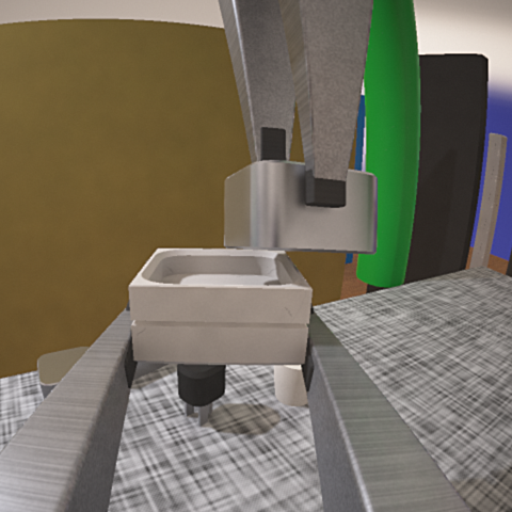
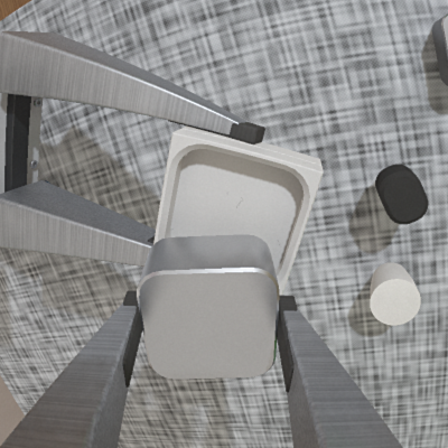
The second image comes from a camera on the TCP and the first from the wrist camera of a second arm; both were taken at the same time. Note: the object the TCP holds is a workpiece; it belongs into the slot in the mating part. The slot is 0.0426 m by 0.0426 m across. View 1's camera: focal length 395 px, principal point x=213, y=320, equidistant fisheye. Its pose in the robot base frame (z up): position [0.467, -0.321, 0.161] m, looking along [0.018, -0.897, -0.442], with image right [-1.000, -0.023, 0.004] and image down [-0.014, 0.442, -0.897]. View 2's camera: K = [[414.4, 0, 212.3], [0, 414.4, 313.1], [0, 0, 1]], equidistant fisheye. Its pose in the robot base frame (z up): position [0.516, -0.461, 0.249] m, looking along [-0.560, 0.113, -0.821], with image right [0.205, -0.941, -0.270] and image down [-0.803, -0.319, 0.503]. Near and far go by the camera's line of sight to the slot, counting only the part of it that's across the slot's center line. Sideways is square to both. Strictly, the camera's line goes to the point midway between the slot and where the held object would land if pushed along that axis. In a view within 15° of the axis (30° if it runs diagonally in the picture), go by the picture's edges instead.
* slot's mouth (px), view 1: x=220, y=263
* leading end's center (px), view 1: x=296, y=250
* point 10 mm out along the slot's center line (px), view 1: x=221, y=233
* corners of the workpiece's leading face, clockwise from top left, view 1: x=221, y=248, x=321, y=250, x=383, y=255, x=260, y=250
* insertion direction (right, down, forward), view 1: [-0.01, 0.93, 0.37]
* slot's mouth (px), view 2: x=229, y=220
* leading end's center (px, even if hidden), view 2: x=210, y=288
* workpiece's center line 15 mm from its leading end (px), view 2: x=210, y=313
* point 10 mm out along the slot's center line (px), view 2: x=224, y=231
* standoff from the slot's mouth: 5 mm
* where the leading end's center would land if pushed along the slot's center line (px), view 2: x=213, y=281
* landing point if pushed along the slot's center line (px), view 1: x=295, y=266

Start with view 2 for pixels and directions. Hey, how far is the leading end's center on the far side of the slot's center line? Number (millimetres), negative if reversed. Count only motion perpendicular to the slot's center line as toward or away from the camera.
24

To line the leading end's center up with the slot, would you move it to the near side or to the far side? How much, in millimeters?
24 mm to the near side

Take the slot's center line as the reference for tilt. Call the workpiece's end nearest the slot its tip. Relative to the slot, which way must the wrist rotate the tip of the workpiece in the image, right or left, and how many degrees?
Right, 11 degrees

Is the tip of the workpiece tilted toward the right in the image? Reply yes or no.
no

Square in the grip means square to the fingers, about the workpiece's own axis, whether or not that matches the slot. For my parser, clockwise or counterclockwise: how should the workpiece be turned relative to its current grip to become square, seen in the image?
clockwise

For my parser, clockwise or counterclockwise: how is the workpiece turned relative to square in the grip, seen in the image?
counterclockwise

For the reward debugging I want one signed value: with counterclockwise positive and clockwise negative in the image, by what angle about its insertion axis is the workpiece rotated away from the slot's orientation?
14°

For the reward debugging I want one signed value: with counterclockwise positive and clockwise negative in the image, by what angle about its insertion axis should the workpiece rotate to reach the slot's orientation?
-14°
